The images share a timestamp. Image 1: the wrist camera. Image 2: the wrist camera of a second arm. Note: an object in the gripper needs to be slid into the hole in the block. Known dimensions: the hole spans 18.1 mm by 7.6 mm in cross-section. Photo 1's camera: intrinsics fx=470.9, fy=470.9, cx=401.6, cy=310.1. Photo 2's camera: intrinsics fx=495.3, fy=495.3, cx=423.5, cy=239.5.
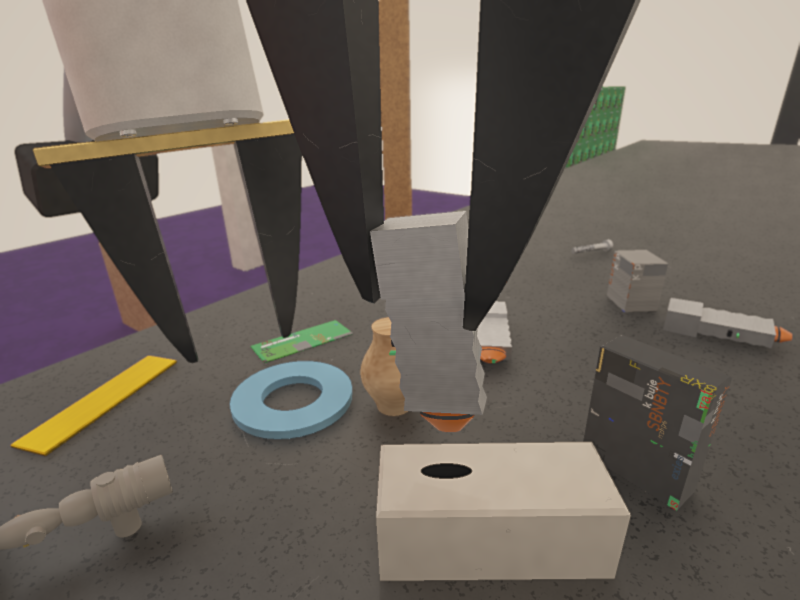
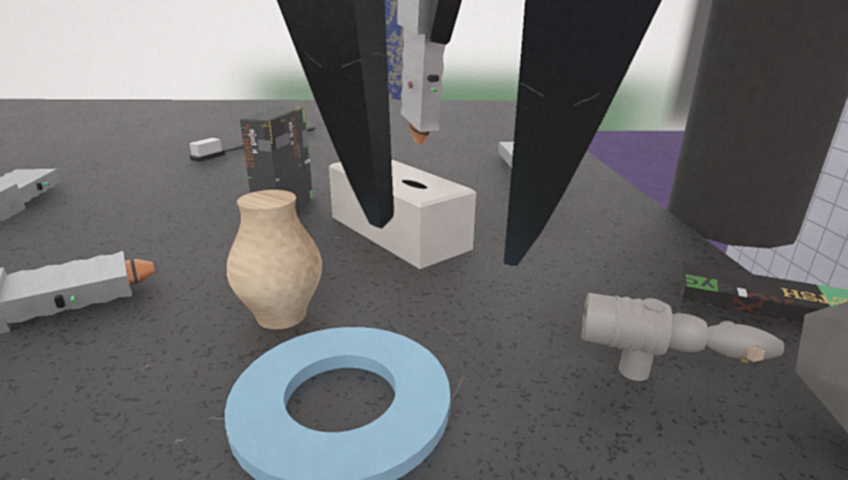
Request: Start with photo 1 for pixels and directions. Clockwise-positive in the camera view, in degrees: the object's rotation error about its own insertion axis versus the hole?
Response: 17°

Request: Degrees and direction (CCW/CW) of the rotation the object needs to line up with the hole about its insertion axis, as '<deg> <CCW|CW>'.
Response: 17 CCW

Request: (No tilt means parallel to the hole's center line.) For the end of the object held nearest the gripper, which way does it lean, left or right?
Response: left

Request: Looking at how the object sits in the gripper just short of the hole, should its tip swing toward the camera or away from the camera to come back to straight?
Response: Its tip should swing 2° away from the camera.

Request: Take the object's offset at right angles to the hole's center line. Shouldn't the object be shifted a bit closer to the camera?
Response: No

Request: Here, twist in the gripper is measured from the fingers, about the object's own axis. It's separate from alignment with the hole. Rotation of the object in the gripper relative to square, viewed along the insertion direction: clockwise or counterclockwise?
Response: Counterclockwise

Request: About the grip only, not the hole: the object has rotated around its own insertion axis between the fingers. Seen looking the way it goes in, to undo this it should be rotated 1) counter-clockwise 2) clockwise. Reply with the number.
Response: 2

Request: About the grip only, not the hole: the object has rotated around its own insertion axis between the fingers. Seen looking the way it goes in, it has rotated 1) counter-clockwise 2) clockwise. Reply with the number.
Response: 1
